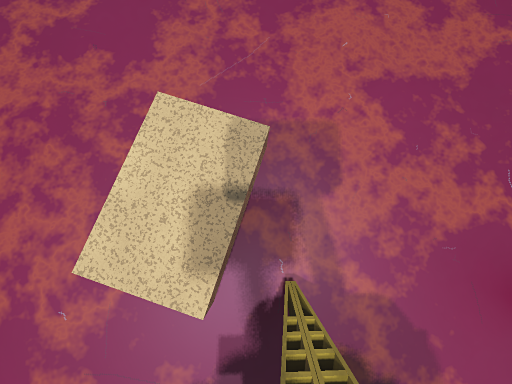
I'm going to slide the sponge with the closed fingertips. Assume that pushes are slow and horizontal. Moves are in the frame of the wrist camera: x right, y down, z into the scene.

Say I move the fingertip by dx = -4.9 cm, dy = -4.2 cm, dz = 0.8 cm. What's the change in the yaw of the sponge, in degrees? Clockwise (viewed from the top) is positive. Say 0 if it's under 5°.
0

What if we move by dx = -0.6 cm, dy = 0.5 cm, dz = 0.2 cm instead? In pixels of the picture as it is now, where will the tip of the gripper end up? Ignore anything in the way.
[278, 296]
